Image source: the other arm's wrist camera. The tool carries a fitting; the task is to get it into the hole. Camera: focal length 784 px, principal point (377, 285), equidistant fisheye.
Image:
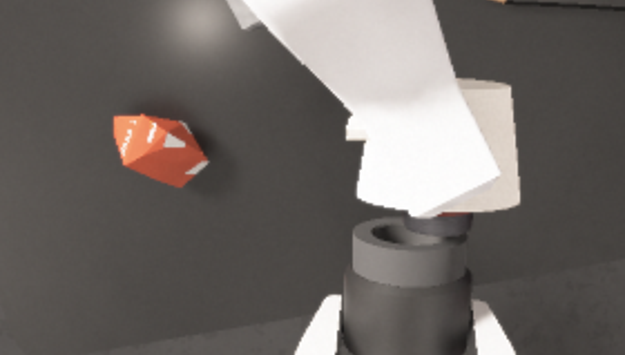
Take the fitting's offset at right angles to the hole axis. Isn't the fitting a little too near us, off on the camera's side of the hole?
Yes
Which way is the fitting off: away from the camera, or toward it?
toward
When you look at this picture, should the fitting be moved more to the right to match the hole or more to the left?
left
